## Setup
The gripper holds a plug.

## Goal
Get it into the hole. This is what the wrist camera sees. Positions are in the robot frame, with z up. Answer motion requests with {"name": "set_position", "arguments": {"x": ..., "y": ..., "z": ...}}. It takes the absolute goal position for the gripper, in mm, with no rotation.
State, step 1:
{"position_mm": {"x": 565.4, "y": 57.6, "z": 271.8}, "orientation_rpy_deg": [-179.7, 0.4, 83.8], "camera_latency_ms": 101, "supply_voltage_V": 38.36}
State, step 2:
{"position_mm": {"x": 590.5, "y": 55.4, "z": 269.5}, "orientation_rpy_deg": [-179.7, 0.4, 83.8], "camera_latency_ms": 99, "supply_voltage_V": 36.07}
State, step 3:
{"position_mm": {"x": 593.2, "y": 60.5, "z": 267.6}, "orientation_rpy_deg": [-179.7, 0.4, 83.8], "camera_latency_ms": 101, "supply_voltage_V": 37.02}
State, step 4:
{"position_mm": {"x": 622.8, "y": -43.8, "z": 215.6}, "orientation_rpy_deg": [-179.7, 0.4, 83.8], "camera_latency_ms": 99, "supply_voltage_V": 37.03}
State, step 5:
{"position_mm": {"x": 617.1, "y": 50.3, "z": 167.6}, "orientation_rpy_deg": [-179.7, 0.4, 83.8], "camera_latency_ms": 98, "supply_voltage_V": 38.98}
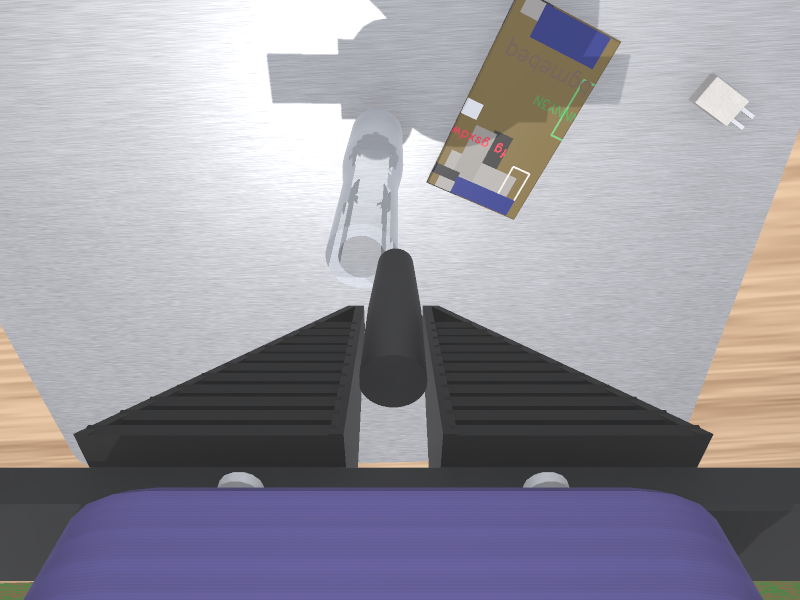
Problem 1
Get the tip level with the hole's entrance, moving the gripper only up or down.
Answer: {"name": "set_position", "arguments": {"x": 617.1, "y": 50.3, "z": 165.4}}
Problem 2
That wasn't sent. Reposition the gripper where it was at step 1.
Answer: {"name": "set_position", "arguments": {"x": 565.4, "y": 57.6, "z": 271.8}}
